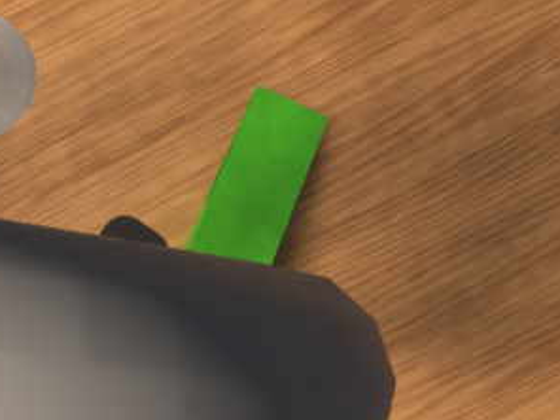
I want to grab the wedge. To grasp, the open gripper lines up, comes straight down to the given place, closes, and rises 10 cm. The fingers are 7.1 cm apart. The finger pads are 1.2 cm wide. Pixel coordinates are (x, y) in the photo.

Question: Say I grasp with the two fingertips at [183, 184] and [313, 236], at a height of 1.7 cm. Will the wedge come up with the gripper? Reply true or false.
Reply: true
